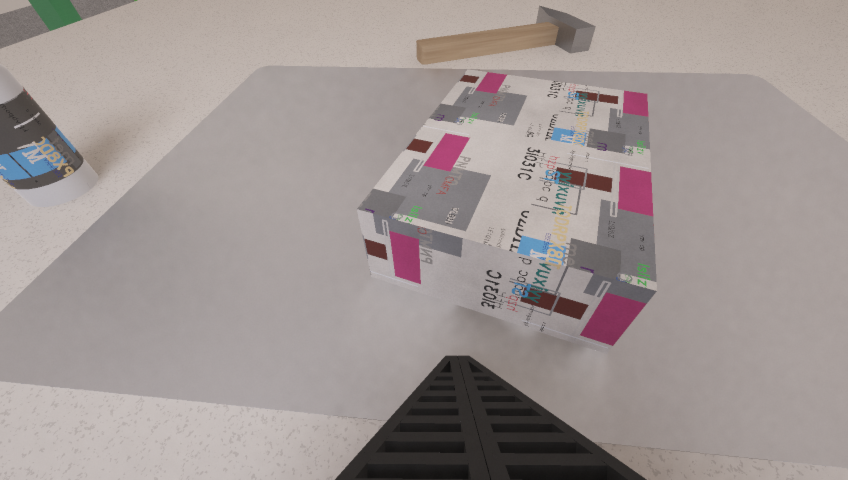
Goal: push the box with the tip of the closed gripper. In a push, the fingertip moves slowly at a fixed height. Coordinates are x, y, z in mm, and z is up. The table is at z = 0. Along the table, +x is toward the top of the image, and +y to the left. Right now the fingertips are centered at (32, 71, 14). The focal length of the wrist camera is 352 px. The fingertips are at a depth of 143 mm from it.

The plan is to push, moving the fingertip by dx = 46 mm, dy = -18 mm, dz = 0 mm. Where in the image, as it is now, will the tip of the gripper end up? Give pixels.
(488, 270)

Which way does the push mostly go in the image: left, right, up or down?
up

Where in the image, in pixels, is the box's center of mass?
(520, 177)

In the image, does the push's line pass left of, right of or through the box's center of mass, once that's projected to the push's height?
Through it

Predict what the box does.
It slides along with almost no turn.

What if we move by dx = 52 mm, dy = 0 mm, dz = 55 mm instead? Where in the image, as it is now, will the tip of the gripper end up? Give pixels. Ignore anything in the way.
(455, 171)

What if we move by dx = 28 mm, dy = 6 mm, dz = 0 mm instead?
(439, 301)

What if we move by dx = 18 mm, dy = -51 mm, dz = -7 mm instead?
(566, 328)

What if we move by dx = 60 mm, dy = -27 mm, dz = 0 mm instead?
(502, 249)

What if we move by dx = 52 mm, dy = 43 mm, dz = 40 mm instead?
(352, 202)
